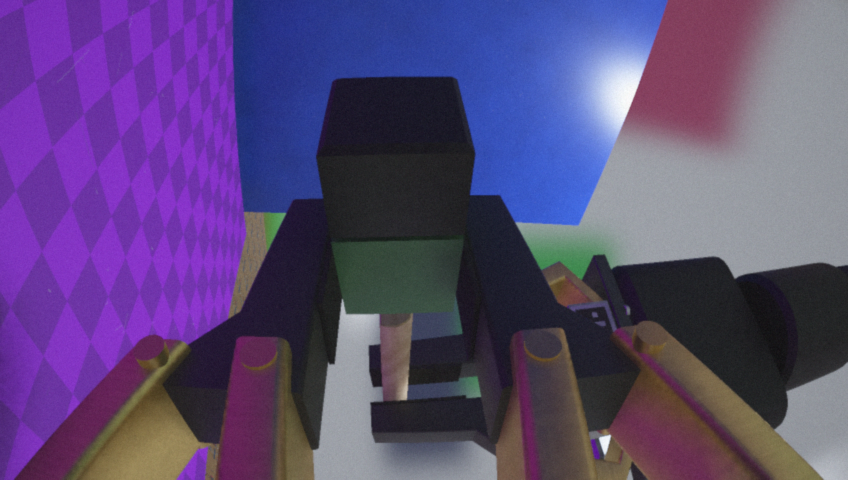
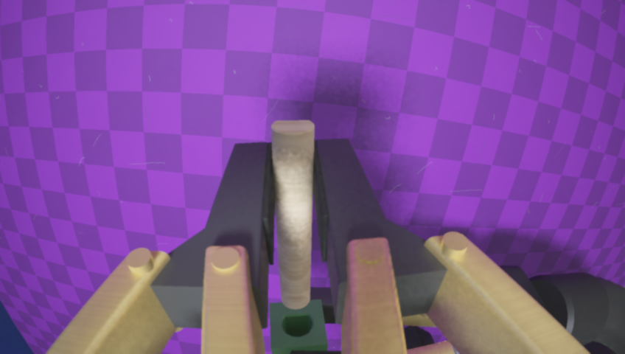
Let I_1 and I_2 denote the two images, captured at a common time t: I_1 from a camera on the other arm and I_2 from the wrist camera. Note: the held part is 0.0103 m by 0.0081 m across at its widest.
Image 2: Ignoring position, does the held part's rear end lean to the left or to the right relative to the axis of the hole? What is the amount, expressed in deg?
right, 1.2°

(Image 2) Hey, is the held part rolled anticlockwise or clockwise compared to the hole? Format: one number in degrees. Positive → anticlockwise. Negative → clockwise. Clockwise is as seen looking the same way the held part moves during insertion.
-1.8

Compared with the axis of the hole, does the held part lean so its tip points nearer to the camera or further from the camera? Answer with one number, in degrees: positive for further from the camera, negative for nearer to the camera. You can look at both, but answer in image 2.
-1.9

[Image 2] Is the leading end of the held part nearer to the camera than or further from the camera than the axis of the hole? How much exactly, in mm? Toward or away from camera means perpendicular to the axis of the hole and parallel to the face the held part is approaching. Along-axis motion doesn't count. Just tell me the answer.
further, 1.9 mm

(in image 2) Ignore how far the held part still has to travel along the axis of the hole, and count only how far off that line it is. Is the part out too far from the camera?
Yes
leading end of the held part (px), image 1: (391, 308)
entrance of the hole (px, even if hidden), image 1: (398, 271)
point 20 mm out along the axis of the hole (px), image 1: (399, 320)
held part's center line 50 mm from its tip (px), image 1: (391, 391)
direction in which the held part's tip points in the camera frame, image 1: [0.06, -0.68, -0.73]
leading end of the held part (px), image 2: (295, 298)
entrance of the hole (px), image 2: (297, 323)
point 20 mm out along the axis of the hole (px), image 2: (295, 293)
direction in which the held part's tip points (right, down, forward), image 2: [-0.02, 0.85, 0.53]
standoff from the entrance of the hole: 14.5 mm
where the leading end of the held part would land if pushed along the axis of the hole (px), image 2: (296, 319)
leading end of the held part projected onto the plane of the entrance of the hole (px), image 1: (389, 271)

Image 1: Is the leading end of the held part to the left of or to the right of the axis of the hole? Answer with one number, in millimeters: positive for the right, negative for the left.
-1.9

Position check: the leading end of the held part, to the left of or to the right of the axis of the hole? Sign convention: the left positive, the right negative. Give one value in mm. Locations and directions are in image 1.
1.9
